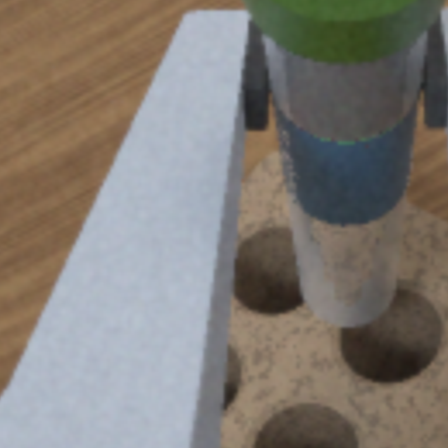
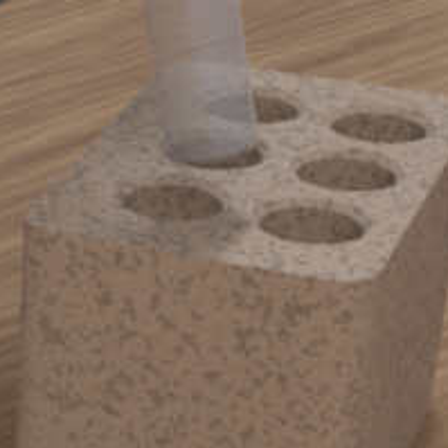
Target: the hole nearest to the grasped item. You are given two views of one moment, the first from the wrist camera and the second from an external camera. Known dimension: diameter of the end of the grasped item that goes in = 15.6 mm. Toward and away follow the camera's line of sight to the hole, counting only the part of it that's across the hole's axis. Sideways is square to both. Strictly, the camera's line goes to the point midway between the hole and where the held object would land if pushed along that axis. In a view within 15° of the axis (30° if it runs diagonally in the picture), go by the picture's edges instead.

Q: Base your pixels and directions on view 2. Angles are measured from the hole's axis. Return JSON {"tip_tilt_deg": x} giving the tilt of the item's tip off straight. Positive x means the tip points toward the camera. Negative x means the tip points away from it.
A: {"tip_tilt_deg": 4}
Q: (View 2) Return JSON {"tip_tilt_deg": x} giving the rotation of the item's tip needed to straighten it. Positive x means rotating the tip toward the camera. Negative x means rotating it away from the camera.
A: {"tip_tilt_deg": -4}
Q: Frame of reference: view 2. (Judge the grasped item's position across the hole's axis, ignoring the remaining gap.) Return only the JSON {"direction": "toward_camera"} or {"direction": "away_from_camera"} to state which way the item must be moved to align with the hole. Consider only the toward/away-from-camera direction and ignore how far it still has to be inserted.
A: {"direction": "away_from_camera"}
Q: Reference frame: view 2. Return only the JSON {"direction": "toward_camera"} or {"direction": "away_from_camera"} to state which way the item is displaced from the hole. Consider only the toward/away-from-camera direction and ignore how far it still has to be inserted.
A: {"direction": "toward_camera"}
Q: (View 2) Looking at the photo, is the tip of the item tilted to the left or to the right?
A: To the right.
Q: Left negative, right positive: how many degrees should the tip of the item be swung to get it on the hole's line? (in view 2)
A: -14°
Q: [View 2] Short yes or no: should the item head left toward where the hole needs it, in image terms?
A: Yes
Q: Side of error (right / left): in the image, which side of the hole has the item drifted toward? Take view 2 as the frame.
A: Right
